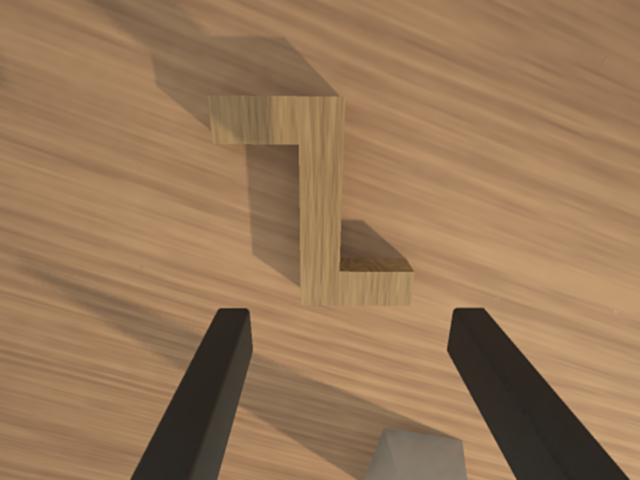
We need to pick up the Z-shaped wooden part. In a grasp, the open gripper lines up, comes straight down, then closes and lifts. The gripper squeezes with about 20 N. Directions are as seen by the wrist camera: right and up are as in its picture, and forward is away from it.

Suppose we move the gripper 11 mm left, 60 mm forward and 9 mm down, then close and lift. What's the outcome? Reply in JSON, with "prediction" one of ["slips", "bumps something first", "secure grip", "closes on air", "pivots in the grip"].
{"prediction": "closes on air"}
